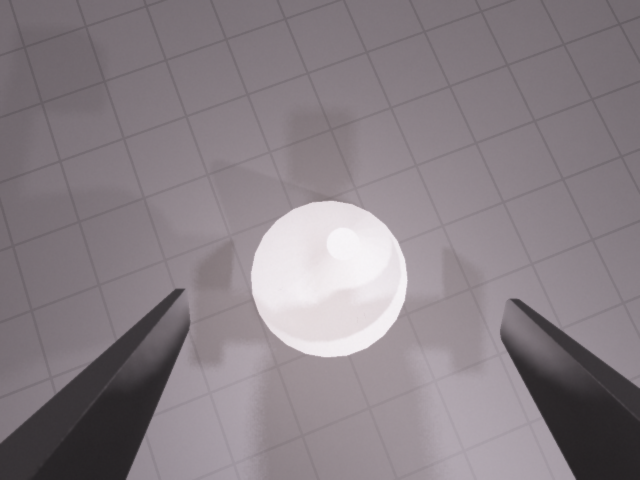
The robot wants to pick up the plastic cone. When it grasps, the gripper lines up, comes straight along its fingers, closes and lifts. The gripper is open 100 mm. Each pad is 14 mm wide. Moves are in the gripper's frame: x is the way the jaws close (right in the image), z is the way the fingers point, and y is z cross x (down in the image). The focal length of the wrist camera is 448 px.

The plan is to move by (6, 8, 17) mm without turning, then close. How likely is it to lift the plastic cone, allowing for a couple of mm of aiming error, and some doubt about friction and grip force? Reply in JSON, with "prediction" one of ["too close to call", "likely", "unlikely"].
{"prediction": "unlikely"}
